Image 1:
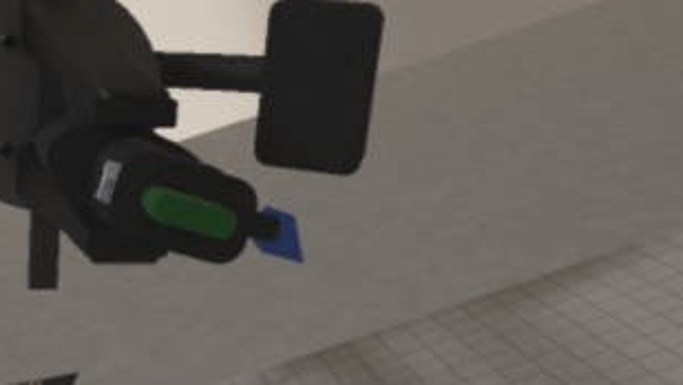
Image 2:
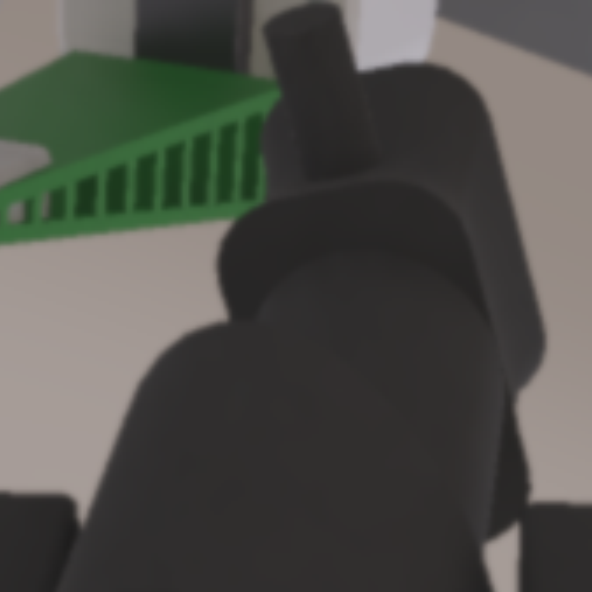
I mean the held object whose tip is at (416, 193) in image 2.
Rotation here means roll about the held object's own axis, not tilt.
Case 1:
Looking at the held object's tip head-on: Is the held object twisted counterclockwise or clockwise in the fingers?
Clockwise
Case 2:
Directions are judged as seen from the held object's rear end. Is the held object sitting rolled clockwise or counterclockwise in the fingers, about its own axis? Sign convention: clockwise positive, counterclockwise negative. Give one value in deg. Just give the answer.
-15
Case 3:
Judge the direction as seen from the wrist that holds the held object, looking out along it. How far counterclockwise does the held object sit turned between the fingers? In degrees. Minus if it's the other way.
15
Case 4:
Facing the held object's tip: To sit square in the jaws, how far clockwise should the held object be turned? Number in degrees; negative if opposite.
-15
